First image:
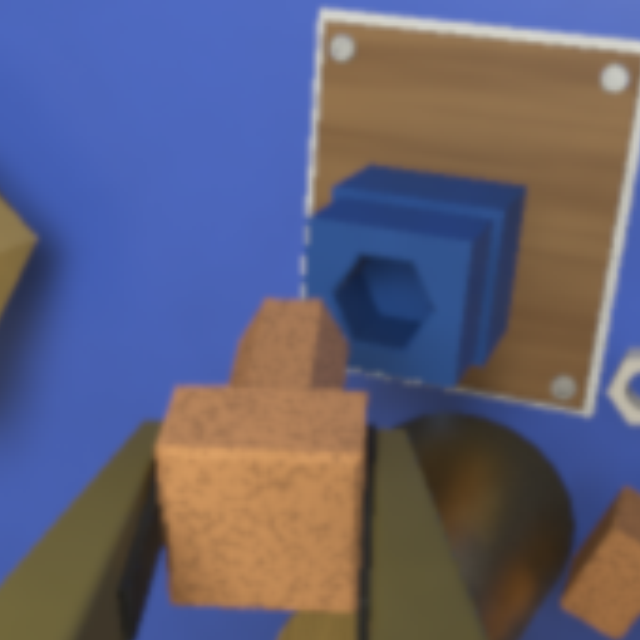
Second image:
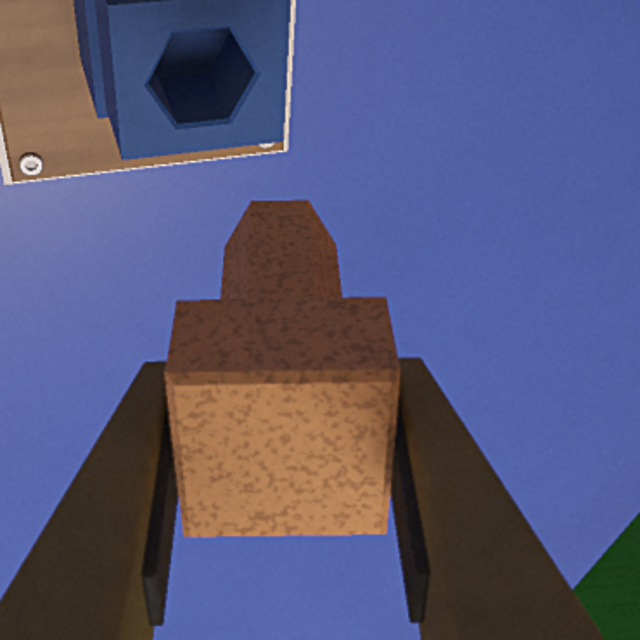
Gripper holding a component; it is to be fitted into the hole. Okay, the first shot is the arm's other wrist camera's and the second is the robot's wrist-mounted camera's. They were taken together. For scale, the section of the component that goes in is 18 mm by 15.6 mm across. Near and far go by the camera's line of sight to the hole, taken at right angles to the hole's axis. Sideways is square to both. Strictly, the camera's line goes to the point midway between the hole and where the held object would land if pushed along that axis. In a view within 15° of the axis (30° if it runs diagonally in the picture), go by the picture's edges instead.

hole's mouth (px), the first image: (381, 303)
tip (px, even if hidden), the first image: (294, 339)
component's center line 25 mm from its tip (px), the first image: (280, 418)
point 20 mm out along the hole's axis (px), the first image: (351, 333)
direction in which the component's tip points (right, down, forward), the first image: [0.06, -0.53, 0.84]
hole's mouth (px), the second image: (203, 79)
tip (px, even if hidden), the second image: (280, 242)
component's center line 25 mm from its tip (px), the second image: (281, 327)
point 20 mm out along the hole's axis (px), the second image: (228, 132)
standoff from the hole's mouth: 44.7 mm
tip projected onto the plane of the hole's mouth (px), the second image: (216, 108)
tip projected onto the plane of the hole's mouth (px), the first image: (372, 271)
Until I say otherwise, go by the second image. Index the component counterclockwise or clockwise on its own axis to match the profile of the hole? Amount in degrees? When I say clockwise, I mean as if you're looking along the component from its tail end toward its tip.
2.1° clockwise
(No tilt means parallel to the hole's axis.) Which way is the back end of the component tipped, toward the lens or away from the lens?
Toward the lens
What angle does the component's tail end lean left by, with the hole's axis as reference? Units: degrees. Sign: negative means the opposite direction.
+11.4
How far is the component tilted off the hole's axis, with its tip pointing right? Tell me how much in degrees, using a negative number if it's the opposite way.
+11.4
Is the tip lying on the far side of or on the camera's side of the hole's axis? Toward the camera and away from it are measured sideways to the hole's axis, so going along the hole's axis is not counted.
far side
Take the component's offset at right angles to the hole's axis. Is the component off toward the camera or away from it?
away
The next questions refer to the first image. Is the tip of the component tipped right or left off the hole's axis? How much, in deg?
15.3° left
